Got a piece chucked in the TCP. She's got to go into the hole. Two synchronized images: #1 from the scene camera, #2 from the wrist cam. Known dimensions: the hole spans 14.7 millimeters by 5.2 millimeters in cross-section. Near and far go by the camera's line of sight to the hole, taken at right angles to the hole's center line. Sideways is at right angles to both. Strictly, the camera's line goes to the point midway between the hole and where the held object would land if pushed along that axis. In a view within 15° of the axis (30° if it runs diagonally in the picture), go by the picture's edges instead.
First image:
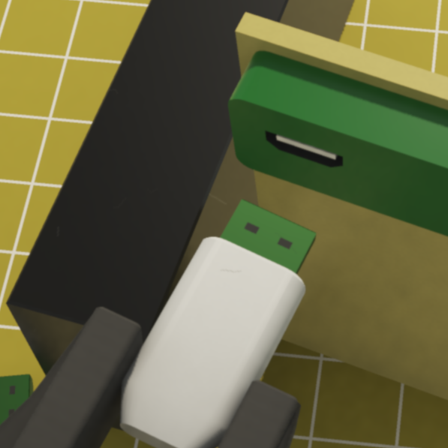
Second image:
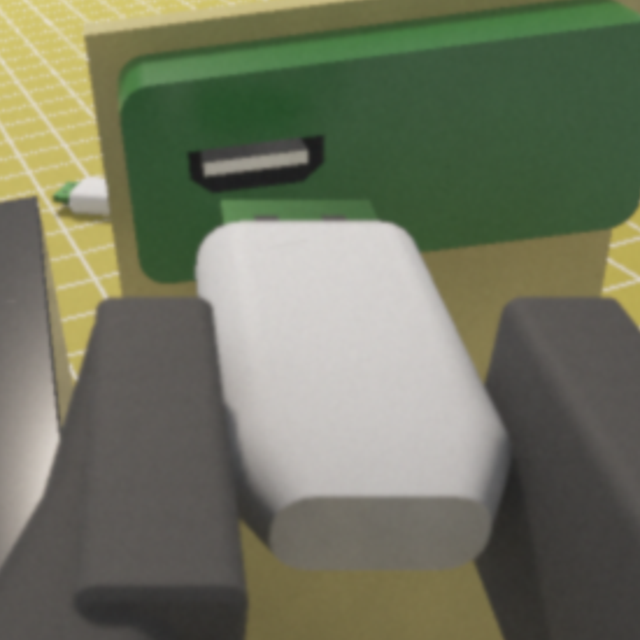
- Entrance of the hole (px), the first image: (304, 151)
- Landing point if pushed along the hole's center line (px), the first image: (311, 152)
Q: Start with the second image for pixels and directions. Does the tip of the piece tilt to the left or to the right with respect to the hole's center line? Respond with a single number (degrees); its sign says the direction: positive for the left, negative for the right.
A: -3
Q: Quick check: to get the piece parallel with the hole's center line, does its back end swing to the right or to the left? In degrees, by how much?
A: Right, 3°
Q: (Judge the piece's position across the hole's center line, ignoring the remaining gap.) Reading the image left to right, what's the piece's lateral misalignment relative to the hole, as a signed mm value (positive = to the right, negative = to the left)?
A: +1 mm
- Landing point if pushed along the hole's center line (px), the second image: (269, 162)
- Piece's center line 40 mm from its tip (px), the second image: (370, 501)
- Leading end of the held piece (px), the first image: (278, 220)
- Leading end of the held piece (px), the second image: (292, 220)
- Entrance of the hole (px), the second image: (256, 165)
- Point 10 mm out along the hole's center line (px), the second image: (270, 204)
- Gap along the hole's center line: 1.5 cm
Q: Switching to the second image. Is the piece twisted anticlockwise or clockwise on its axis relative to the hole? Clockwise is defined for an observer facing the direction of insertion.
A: Clockwise
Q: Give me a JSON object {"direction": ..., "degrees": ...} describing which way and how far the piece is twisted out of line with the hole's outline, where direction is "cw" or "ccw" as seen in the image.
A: {"direction": "cw", "degrees": 7}
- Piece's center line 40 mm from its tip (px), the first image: (166, 427)
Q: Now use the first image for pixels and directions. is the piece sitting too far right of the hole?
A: yes
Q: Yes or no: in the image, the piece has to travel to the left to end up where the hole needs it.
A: Yes
